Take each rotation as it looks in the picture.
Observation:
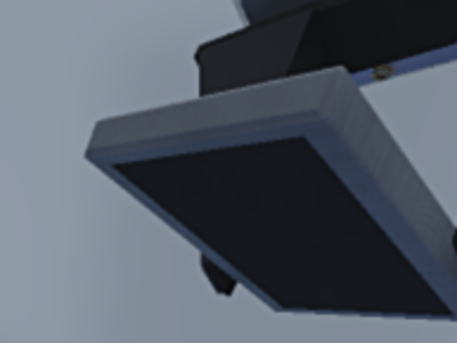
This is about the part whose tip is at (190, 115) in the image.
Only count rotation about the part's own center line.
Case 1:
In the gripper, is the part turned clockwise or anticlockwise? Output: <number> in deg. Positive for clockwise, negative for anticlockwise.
6.7
